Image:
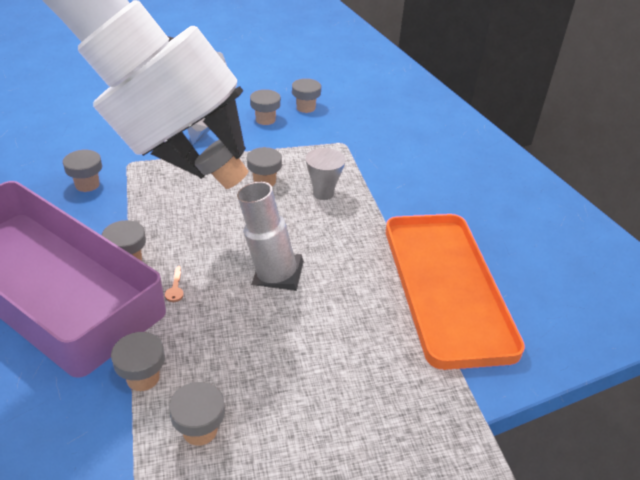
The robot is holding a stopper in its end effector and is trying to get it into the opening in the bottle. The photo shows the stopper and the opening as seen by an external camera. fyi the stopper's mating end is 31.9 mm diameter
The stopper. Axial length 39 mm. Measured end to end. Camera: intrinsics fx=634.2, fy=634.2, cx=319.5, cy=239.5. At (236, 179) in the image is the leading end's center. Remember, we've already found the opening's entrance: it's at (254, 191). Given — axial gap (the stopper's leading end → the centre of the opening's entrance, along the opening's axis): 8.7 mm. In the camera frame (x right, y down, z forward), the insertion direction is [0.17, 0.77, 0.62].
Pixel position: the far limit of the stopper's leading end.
(236, 174)
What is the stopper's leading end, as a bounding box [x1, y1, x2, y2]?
[225, 169, 248, 189]
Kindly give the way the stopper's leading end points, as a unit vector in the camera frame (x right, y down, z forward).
[0.57, 0.71, 0.41]
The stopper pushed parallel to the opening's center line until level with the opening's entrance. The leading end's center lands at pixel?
(238, 186)
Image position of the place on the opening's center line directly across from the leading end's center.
(252, 184)
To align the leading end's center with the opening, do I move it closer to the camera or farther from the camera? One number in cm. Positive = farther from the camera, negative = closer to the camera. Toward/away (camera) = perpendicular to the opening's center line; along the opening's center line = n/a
-1.76
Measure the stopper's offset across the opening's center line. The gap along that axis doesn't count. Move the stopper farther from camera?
No
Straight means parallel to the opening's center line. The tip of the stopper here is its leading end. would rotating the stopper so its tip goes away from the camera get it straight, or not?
yes
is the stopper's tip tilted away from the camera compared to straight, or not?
no
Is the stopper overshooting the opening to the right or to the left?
left
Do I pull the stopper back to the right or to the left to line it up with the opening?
right
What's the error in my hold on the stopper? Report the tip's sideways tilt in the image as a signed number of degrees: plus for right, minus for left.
22°
